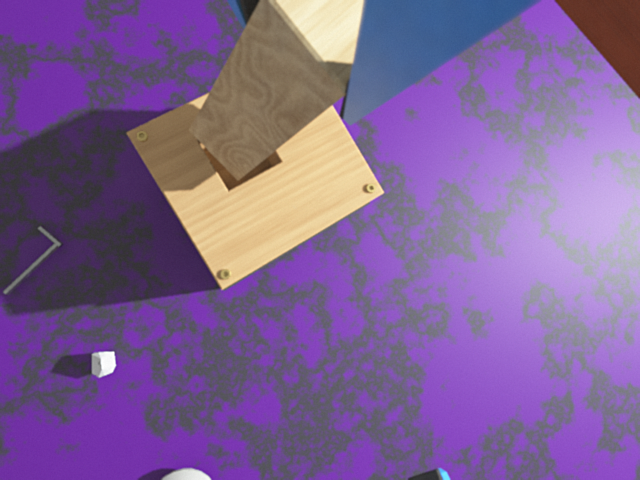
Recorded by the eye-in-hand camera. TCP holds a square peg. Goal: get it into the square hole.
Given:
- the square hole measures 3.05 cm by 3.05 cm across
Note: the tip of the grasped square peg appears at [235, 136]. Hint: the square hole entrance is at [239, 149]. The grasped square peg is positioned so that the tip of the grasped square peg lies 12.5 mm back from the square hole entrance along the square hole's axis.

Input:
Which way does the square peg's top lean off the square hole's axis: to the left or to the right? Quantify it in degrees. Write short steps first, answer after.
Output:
Tip at [235, 136]
50 mm back along its center line: [277, 88]
If it were straight, that would be at [231, 86]
The difference has a component of 46.4 px to the right
At about 2.92 px/mm, that's 46.4 / 2.92 = 15.9 mm
Its top leans asin(15.9 / 50) = 19° that way, so its tip points to the left
So: 19° right
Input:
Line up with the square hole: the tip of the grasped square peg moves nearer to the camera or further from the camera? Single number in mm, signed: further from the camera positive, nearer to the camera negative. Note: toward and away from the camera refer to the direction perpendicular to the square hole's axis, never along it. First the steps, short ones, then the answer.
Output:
Tip at [235, 136], square hole at [239, 149]
Gap along the axis ≈ 12.5 mm
Pushed straight in, it lands at [236, 145]
Its miss has a component of 4.4 px further from the camera
Scale that way ≈ 1.99 px/mm
Offset = 4.4 / 1.99 = 2.2 mm
So: -2.2
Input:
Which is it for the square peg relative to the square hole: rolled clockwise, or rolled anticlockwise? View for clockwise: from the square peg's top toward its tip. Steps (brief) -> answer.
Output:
Across its tip, its midline runs from [213, 112] to [256, 159]
Matched to the square hole, that would run from [220, 108] to [250, 163]
So it's rolled about 17° anticlockwise
So: Anticlockwise
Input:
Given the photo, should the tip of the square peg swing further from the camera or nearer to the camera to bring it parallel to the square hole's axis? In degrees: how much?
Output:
1° further
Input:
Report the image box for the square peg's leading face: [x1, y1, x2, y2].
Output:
[191, 95, 275, 178]
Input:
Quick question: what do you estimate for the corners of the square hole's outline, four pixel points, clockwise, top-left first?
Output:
[195, 136], [250, 109], [281, 161], [228, 190]
